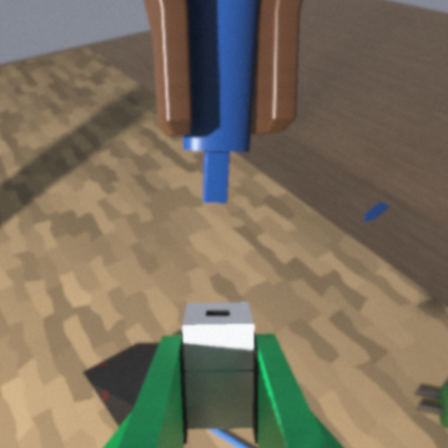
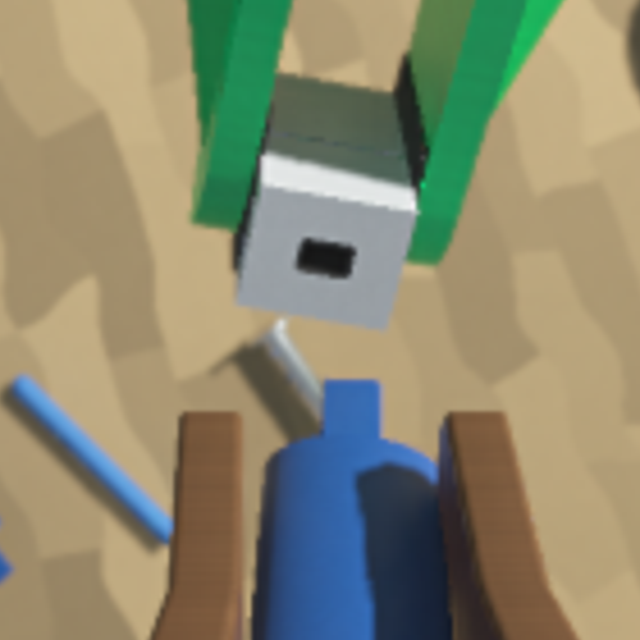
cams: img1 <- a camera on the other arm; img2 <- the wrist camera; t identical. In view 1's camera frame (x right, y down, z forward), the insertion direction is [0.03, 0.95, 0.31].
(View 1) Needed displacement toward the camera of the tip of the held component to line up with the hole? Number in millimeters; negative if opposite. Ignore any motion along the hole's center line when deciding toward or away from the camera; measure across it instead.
-3.4

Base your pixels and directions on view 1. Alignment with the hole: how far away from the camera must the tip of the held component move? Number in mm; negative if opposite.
3.4

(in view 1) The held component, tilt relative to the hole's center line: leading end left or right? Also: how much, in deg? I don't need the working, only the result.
3.7° left
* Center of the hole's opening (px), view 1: (217,313)
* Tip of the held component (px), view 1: (214,202)
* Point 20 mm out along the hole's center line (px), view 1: (215,226)
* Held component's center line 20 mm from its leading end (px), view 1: (219,93)
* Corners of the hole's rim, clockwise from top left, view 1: (206,310), (228,310), (229,315), (206,316)
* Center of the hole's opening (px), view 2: (325,258)
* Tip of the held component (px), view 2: (351,394)
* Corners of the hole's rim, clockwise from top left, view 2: (302,238), (355,247), (348,279), (295,270)
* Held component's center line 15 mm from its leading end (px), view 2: (351,523)
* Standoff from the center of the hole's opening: 25.6 mm
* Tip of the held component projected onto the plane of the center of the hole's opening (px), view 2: (334,228)
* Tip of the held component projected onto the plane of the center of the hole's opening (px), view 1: (217,318)

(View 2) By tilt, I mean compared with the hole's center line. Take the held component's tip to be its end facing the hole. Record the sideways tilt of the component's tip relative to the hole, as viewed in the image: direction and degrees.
Right, 3.6°
